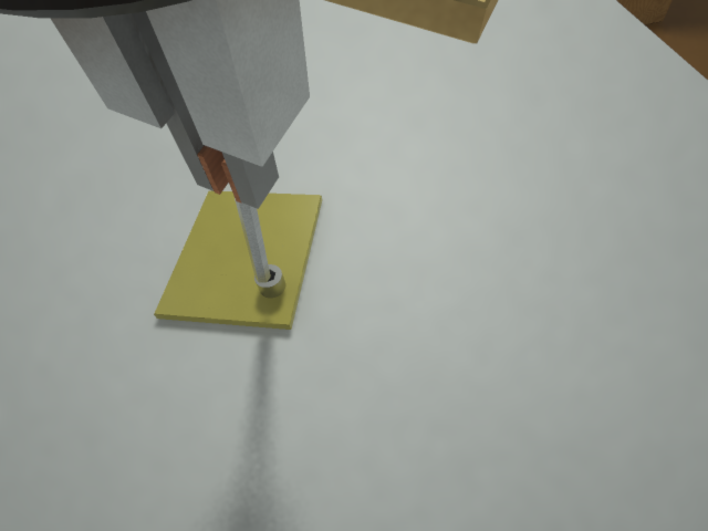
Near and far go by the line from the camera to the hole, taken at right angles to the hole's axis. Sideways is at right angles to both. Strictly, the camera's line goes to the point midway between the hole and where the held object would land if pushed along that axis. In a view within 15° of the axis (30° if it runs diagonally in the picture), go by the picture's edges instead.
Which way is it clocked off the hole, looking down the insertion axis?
Clockwise

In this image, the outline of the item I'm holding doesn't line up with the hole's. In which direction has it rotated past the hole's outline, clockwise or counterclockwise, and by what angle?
Clockwise, 17°.

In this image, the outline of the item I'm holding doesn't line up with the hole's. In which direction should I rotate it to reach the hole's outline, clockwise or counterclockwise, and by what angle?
Counterclockwise, 17°.

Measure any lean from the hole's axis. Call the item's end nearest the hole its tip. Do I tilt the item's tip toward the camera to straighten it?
Yes.

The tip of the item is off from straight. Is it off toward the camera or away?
away

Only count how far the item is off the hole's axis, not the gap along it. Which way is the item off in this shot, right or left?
It's off to the left.

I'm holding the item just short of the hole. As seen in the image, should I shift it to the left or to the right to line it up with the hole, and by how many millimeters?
To the right, 2.2 mm

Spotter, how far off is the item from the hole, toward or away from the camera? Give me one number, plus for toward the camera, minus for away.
+4.1 mm

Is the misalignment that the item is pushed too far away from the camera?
No

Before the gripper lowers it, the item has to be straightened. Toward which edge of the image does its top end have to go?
Left
